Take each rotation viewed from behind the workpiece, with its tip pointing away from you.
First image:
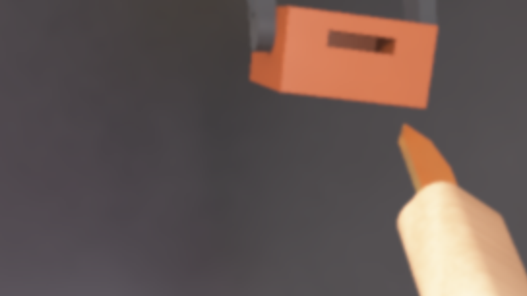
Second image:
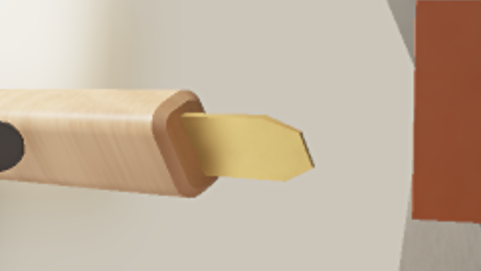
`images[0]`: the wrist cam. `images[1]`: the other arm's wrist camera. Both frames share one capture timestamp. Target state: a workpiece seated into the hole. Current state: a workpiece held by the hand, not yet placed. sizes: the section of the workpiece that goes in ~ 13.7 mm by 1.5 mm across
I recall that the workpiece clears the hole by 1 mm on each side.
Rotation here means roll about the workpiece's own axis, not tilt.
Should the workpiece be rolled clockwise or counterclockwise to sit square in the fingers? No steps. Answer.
Counterclockwise

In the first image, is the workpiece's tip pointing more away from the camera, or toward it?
Away
